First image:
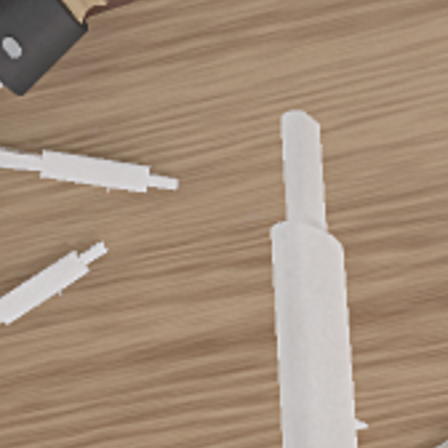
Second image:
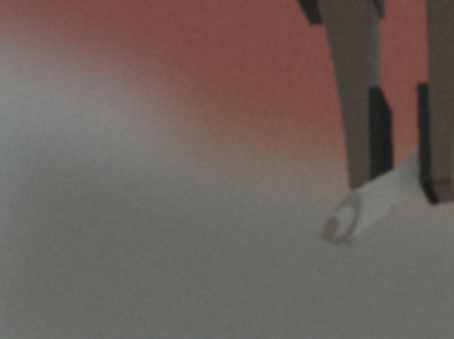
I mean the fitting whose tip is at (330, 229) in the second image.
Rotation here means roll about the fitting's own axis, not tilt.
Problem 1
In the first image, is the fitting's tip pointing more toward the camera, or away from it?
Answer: away
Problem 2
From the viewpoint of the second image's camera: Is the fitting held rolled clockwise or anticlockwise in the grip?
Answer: clockwise
